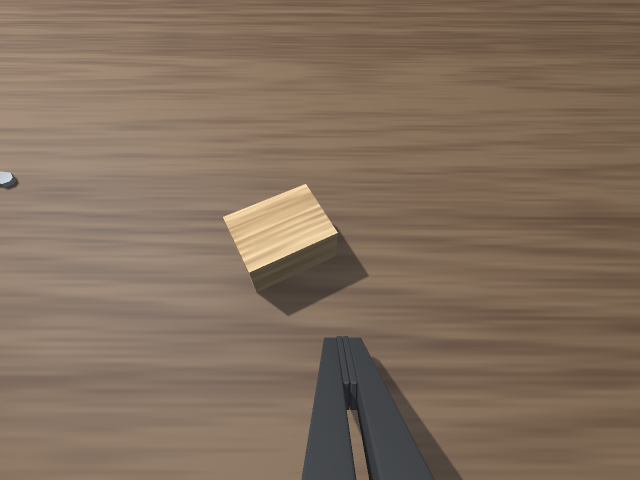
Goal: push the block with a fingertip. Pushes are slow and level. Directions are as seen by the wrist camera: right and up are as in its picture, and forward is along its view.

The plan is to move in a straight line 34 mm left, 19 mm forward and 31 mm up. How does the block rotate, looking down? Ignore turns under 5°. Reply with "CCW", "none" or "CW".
CW
